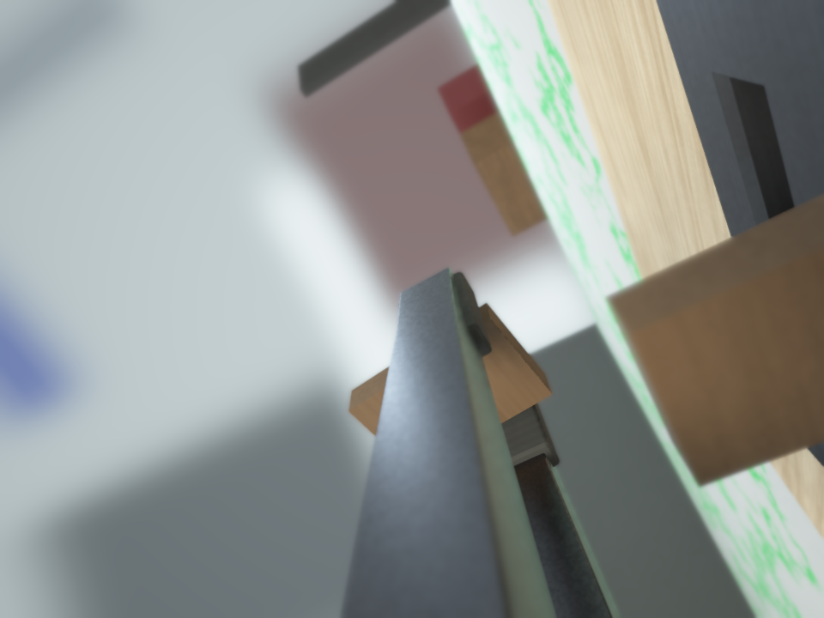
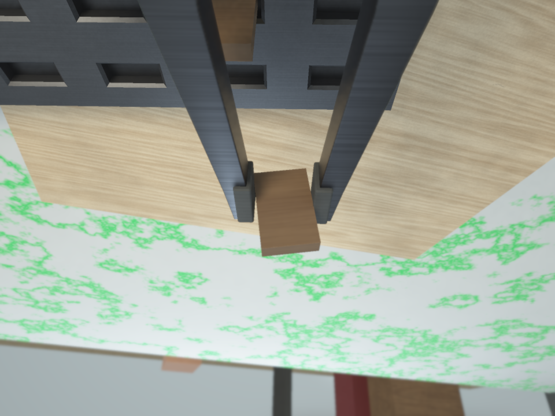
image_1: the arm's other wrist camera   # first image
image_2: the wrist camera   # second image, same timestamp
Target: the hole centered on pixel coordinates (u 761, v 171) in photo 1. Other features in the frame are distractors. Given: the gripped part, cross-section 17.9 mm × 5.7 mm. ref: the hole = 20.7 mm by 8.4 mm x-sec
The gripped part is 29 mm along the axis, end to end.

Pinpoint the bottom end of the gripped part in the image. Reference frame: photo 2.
(279, 175)
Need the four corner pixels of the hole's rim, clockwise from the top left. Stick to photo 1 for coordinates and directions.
(719, 82), (760, 94), (802, 259), (762, 232)
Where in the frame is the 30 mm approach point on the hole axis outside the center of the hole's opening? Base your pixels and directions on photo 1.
(520, 290)
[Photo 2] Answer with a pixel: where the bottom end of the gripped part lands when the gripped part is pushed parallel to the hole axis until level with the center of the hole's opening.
(281, 105)
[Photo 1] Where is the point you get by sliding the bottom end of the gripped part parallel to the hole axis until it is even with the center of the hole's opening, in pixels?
(739, 246)
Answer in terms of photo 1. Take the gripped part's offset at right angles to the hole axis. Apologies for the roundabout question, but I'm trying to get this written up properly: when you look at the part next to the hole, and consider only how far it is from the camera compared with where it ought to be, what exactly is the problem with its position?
It's too far from the camera
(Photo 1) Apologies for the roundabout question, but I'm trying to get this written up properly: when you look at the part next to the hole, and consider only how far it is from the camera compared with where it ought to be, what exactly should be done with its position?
Move it closer to the camera
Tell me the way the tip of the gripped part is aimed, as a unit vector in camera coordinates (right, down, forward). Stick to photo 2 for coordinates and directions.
[-0.12, -0.83, 0.54]
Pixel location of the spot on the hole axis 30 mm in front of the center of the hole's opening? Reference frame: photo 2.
(227, 137)
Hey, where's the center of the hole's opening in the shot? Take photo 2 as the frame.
(235, 77)
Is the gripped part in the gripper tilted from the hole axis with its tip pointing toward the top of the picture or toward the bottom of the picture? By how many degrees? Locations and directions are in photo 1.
7 deg up
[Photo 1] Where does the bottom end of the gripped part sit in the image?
(520, 348)
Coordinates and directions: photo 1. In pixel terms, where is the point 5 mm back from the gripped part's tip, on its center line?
(494, 364)
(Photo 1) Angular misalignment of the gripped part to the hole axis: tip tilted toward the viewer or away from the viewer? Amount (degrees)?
5 deg toward
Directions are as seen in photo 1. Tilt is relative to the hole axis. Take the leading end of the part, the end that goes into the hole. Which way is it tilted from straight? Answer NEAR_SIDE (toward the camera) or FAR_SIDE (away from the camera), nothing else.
NEAR_SIDE
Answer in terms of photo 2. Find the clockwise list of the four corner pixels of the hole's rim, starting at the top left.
(205, 66), (263, 67), (264, 86), (209, 86)
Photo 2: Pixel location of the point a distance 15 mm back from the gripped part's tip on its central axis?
(285, 212)
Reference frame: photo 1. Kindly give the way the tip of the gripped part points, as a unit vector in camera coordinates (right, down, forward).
[0.79, -0.54, -0.30]
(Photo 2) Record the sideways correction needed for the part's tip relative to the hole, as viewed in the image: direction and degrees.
Right, 8°
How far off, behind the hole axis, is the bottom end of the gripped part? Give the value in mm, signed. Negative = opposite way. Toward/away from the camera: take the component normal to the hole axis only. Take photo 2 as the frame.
+11
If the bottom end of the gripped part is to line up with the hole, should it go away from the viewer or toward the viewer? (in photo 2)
toward
